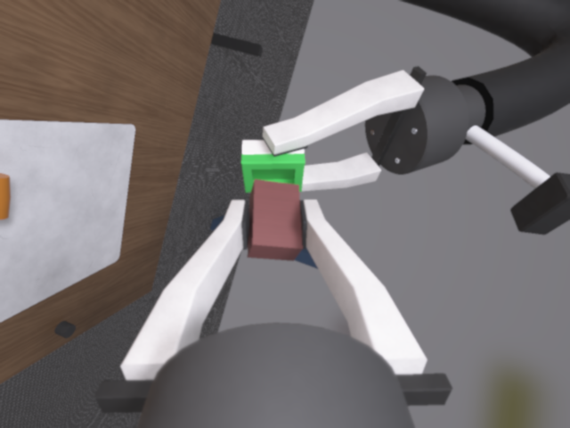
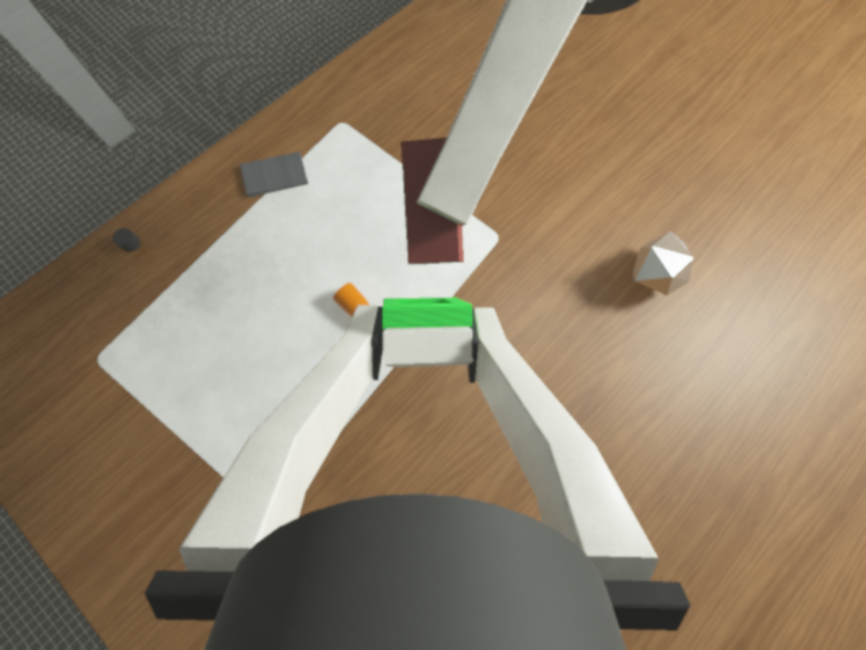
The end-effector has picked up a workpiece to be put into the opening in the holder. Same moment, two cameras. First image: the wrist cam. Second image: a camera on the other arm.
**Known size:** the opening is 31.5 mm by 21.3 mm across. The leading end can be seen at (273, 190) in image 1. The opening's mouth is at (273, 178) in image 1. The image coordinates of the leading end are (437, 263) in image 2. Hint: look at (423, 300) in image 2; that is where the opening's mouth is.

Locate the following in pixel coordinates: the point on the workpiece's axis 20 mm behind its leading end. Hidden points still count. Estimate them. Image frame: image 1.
(273, 215)
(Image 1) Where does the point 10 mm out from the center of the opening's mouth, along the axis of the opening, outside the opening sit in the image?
(273, 189)
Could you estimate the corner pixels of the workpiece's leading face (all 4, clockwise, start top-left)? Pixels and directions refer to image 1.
(254, 178), (299, 184), (291, 200), (249, 195)
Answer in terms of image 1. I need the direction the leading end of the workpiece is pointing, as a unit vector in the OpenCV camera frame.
[-0.02, -0.86, 0.51]
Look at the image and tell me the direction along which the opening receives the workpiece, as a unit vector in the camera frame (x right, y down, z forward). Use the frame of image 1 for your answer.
[-0.03, -0.84, 0.55]
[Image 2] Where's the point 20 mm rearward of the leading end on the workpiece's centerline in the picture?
(435, 215)
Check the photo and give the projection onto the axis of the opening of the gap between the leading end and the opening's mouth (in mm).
16
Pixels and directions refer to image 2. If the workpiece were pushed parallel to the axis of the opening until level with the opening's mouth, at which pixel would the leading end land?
(438, 300)
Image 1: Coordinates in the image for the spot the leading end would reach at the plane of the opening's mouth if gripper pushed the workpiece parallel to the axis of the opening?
(273, 172)
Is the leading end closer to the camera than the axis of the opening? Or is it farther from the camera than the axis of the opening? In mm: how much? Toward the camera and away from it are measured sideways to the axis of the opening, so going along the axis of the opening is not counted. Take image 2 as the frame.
1 mm farther
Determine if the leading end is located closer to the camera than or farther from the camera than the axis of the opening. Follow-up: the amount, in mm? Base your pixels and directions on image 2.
1 mm farther
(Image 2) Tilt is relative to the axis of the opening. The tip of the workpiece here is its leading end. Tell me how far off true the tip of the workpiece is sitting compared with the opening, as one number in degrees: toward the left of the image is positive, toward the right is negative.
-2°
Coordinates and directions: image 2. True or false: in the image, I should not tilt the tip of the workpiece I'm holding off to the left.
False
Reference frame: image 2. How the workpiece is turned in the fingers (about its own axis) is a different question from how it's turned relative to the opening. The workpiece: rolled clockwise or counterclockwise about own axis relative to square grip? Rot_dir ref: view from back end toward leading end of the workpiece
clockwise
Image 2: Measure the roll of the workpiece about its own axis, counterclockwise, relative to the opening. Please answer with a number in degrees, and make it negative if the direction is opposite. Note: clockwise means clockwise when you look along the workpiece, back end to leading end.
-13
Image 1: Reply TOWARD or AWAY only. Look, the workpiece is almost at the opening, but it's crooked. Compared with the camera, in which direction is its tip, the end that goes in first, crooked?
TOWARD
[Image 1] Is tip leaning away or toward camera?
toward
